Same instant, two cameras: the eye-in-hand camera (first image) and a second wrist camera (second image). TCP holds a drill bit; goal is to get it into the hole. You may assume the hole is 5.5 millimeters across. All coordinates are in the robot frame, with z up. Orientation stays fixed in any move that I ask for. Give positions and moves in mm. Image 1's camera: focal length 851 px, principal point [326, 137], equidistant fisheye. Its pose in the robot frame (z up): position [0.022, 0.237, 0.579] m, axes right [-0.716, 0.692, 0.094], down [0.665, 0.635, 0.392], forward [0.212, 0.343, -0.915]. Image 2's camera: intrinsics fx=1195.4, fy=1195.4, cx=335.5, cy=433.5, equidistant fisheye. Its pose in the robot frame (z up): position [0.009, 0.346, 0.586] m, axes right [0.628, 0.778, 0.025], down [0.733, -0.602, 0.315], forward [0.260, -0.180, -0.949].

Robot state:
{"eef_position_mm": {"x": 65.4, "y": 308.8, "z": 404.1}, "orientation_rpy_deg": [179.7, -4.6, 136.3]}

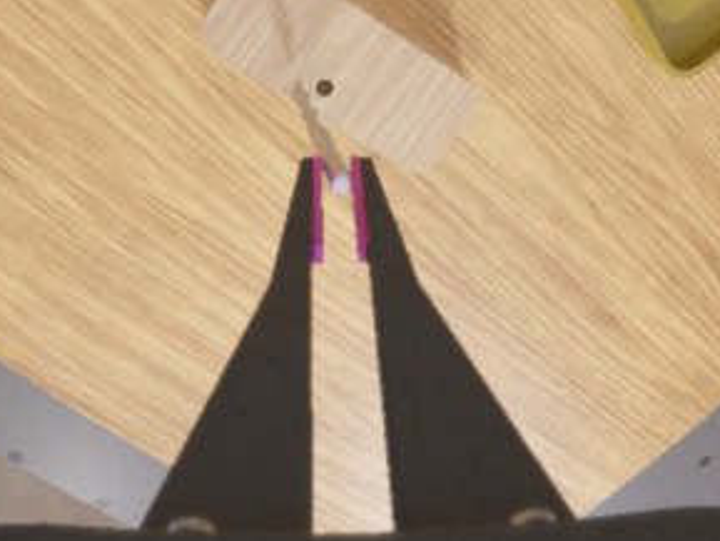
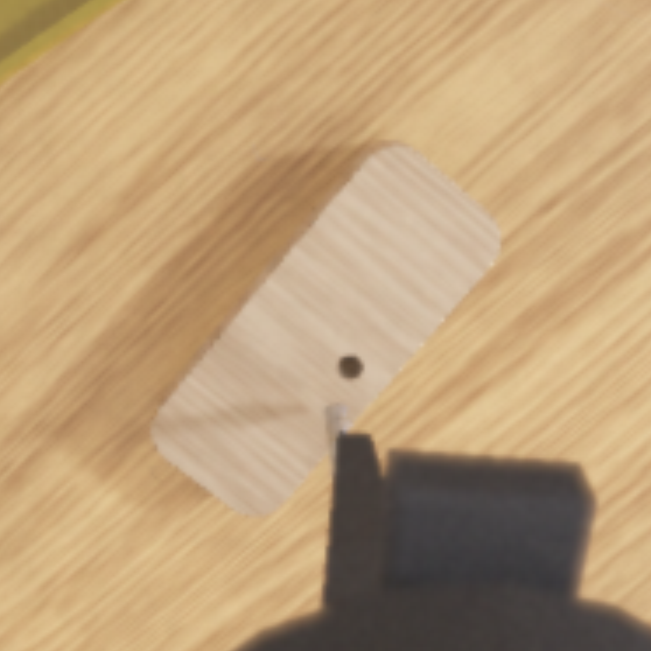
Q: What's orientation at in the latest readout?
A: [179.7, -4.6, 136.3]
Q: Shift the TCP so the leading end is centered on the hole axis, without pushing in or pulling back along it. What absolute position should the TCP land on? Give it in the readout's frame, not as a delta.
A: {"x": 61.4, "y": 316.0, "z": 404.1}
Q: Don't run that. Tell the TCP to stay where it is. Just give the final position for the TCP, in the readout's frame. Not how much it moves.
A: {"x": 65.4, "y": 308.8, "z": 404.1}
